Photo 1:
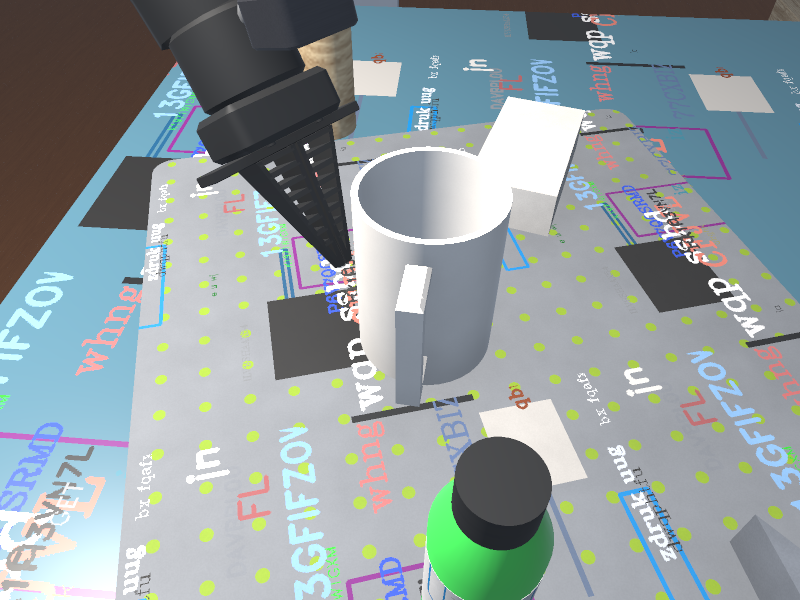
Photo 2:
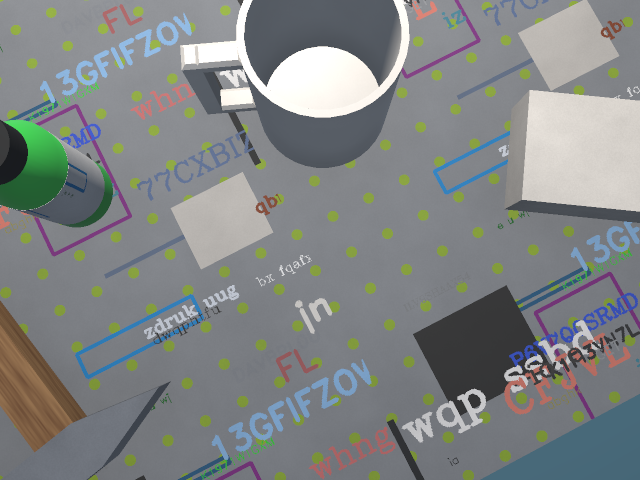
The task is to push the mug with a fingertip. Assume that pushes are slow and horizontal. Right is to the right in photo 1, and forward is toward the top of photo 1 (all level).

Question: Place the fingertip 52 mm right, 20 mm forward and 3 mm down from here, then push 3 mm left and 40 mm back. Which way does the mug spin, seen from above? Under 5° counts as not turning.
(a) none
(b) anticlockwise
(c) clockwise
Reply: a
